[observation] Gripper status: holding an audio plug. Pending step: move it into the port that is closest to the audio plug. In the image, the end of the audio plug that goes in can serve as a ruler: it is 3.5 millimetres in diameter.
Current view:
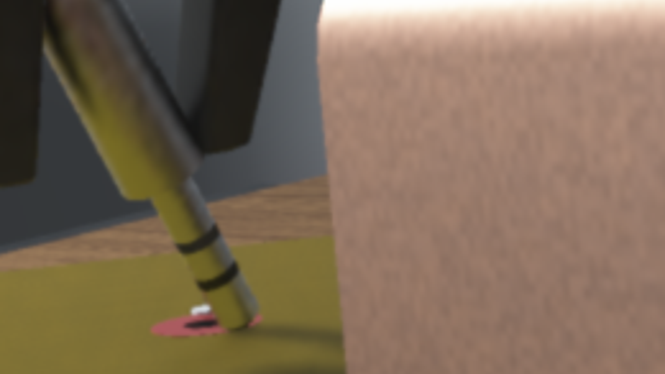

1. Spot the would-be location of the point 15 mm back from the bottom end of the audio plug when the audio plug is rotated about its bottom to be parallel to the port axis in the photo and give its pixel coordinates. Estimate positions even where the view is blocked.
(221, 128)
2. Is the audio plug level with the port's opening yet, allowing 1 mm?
Yes
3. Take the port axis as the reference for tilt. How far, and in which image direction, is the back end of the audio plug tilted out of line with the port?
20° to the left
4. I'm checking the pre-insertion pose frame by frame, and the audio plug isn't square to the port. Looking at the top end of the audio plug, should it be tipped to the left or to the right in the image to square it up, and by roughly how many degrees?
To the right, about 20°
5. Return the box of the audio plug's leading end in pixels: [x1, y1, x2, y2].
[227, 311, 256, 330]
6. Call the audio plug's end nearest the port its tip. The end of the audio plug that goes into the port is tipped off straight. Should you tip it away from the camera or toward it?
toward
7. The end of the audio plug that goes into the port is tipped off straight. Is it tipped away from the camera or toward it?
away
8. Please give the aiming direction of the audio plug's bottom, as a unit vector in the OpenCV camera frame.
[0.44, 0.81, 0.39]
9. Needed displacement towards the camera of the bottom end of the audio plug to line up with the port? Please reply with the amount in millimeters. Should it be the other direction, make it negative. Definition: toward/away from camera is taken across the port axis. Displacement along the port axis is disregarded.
-3.9
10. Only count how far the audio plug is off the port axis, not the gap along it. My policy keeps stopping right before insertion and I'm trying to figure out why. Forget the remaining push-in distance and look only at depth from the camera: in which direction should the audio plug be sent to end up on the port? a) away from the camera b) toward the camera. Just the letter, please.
a
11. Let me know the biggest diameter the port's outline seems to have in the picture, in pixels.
47
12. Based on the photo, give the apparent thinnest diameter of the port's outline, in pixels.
9
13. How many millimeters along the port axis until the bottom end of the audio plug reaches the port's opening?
0.7 mm
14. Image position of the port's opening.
(206, 324)
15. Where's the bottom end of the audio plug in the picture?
(242, 321)
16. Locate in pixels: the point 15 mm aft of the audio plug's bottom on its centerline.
(157, 162)
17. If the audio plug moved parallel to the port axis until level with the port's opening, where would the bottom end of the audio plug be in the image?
(243, 329)
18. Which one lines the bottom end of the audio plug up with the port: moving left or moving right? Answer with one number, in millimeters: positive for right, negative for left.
-2.8
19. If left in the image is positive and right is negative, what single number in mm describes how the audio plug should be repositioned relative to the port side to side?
+2.8 mm
